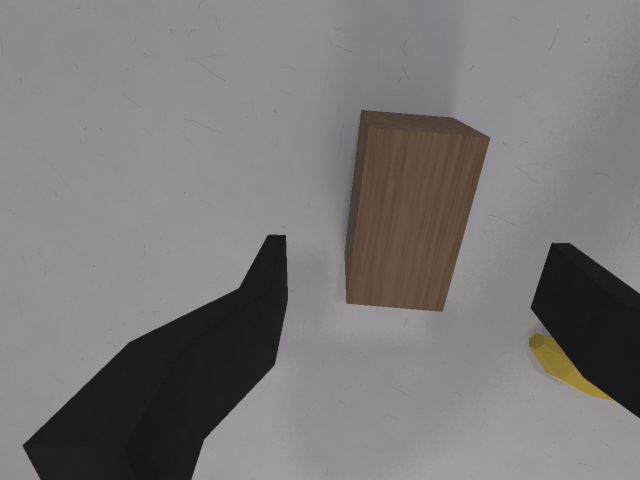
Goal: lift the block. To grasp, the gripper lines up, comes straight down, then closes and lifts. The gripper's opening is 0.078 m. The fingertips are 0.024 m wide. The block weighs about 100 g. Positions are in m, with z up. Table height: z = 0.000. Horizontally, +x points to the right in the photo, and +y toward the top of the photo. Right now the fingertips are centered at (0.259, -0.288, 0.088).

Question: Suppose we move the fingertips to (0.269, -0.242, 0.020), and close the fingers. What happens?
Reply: A finger catches its edge, and pushes it aside.

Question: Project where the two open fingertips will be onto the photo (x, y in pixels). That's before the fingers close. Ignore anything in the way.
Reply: (325, 90) and (514, 94)

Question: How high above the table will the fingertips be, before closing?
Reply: 0.020 m
